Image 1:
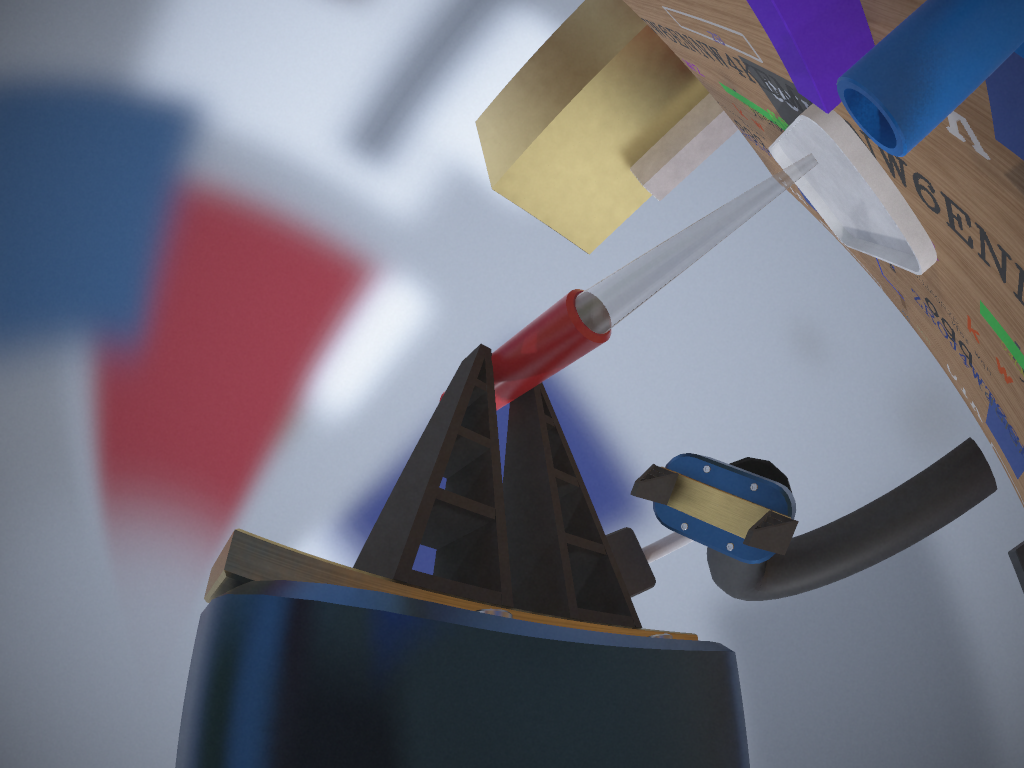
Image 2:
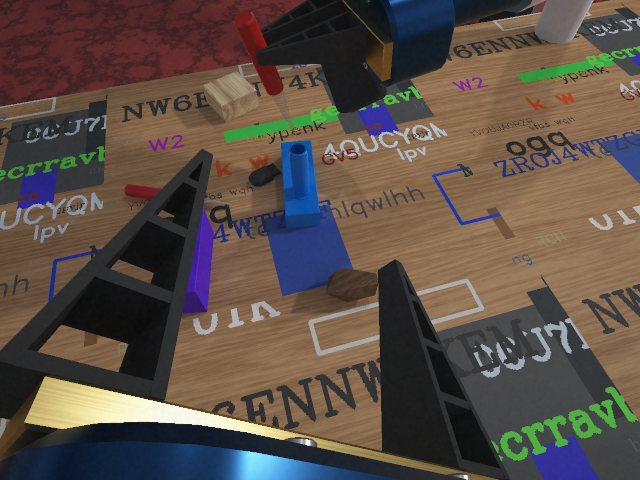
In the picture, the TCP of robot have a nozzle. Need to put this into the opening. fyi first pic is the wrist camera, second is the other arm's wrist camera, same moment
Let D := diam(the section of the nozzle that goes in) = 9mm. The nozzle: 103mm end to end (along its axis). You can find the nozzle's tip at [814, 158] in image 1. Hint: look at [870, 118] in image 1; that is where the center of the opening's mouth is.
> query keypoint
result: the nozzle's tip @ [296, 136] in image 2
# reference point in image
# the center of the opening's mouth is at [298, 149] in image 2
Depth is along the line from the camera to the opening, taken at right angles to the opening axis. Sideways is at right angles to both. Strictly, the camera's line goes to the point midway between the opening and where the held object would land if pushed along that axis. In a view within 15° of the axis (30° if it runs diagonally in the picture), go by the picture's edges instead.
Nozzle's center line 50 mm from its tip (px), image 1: [591, 314]
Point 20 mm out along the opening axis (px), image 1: [781, 197]
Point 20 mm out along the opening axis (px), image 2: [296, 129]
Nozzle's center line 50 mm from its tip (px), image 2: [275, 89]
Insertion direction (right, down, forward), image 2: [0.02, 0.56, 0.83]
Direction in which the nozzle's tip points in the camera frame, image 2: [0.23, 0.41, 0.88]
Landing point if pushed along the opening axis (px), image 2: [297, 148]
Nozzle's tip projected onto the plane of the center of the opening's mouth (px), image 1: [866, 112]
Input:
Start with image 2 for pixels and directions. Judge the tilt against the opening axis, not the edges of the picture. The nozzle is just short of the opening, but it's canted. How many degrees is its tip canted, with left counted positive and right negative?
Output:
-13°
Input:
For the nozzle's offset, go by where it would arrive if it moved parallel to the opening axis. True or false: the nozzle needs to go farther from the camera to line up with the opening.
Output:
False
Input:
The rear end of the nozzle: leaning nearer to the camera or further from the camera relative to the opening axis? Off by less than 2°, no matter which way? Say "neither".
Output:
Nearer
